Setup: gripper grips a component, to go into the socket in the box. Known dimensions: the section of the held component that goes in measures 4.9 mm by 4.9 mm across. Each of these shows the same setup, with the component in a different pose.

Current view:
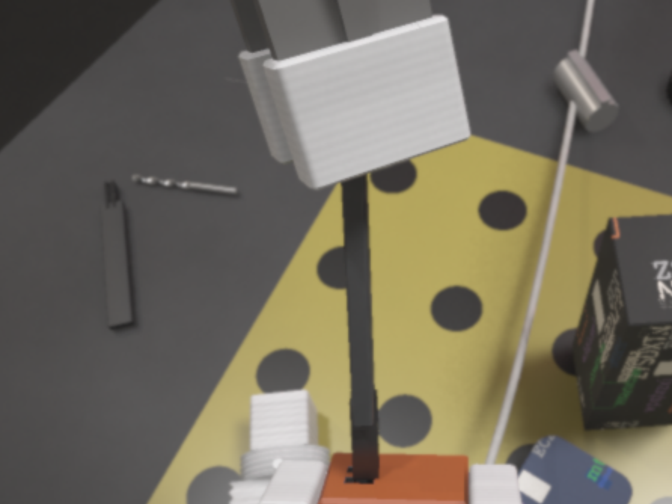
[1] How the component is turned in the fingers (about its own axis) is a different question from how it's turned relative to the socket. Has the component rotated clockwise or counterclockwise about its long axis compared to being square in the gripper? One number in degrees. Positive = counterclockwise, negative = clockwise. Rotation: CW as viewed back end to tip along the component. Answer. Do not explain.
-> -20
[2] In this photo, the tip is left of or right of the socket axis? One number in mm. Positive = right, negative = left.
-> 1.2
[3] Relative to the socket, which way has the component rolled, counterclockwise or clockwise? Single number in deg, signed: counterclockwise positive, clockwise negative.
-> 5
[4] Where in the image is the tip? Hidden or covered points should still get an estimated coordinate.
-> (366, 472)
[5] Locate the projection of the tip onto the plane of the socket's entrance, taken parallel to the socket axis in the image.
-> (366, 473)
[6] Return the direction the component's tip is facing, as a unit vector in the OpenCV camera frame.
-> [-0.01, 0.91, 0.41]

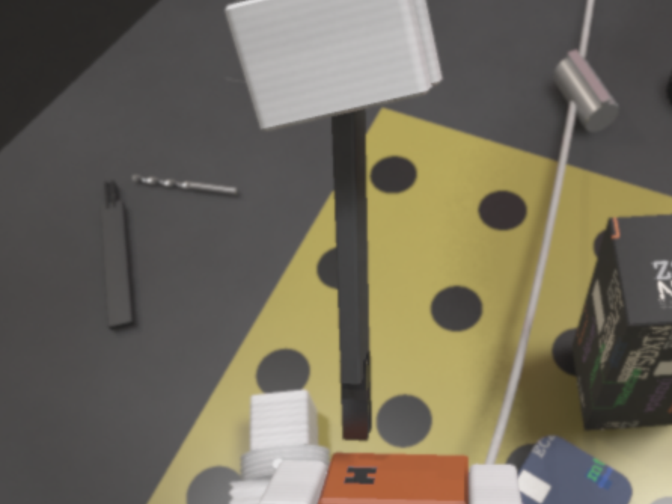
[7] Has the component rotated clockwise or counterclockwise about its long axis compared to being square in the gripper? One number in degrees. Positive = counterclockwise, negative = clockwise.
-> 0
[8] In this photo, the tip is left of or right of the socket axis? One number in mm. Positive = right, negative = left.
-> -0.3
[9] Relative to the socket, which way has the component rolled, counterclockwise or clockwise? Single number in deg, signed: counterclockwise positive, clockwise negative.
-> -2
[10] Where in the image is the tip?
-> (357, 434)
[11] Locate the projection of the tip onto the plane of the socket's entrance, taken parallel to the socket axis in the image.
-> (358, 462)
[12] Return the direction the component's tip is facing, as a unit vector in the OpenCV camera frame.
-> [-0.02, 0.92, 0.39]

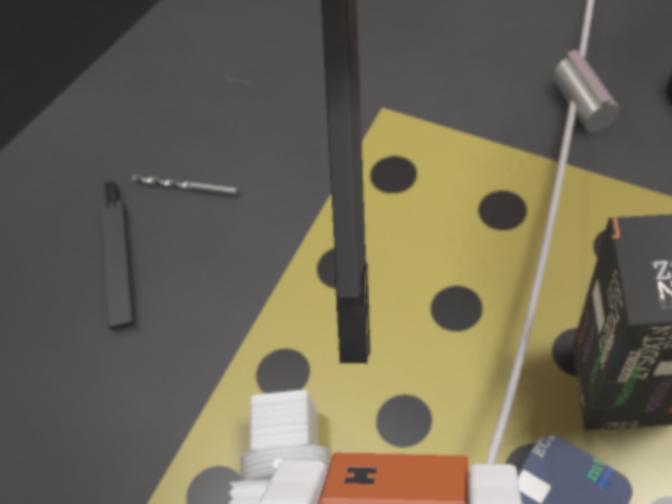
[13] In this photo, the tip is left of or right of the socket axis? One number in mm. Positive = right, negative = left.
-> 0.0
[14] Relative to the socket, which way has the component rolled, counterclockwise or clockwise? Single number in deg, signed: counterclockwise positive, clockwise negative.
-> 0
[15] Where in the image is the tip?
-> (355, 358)
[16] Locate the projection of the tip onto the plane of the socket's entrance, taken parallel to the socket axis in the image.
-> (360, 475)
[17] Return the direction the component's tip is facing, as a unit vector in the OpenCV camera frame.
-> [-0.01, 0.91, 0.41]

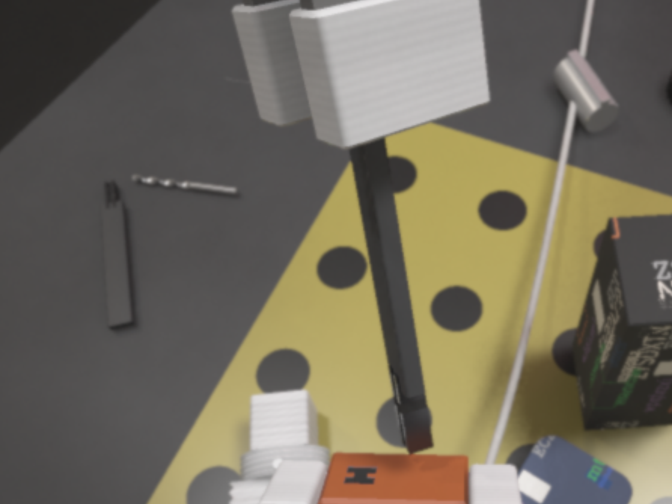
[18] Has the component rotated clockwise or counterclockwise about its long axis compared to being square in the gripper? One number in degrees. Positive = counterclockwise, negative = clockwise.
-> -14
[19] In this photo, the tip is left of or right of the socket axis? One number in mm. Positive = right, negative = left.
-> 10.9
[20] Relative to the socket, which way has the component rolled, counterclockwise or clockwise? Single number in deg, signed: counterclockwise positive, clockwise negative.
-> 22
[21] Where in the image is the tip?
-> (417, 445)
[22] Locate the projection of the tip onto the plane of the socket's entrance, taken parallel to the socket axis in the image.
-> (417, 472)
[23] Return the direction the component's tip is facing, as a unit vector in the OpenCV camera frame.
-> [0.12, 0.89, 0.44]

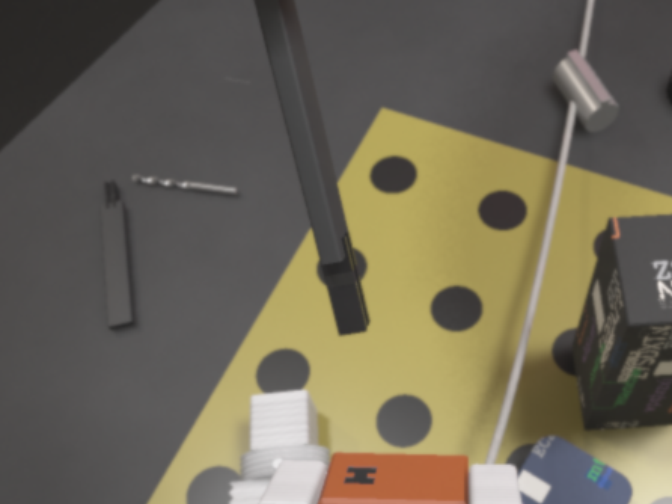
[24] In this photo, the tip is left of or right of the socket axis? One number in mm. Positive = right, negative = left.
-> 0.2
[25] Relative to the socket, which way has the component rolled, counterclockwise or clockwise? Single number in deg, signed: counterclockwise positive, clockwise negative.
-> 0
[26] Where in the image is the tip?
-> (355, 329)
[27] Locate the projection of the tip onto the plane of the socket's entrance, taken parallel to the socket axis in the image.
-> (361, 475)
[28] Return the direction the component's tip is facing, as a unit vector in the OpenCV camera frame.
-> [0.18, 0.92, 0.35]

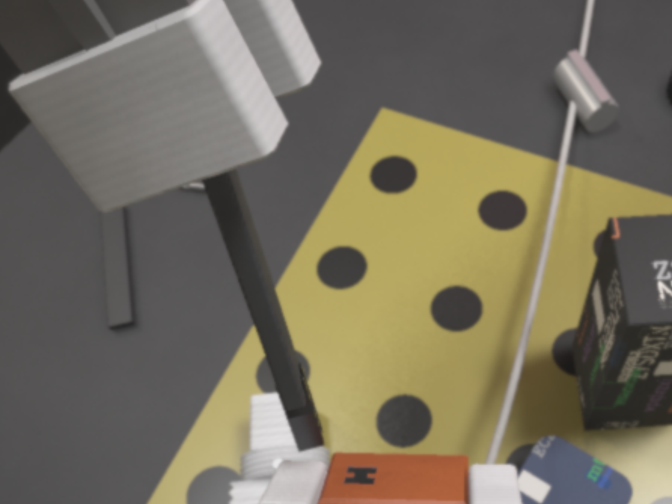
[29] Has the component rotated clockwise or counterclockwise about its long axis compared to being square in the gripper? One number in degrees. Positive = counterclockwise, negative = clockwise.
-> 18
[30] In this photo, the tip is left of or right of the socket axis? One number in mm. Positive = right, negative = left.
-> -8.9
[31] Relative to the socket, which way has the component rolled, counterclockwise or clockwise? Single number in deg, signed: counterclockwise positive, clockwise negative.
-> 15
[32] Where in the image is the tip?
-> (310, 439)
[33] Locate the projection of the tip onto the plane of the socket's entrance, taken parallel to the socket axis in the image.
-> (313, 473)
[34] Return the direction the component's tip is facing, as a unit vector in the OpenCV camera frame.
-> [0.11, 0.76, 0.64]
